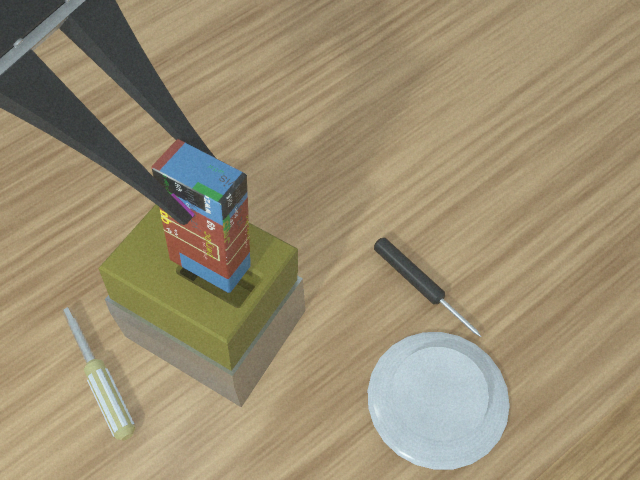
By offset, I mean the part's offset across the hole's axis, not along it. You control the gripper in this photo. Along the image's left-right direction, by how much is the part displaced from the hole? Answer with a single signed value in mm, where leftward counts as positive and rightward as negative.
+5 mm

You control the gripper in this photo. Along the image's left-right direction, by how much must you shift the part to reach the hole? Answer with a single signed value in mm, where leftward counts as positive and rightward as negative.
-5 mm

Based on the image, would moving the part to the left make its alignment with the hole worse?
Yes

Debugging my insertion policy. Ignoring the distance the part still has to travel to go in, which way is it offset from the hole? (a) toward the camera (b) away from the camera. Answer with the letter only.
b

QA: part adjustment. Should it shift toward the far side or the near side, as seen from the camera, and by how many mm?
Near side, 4 mm
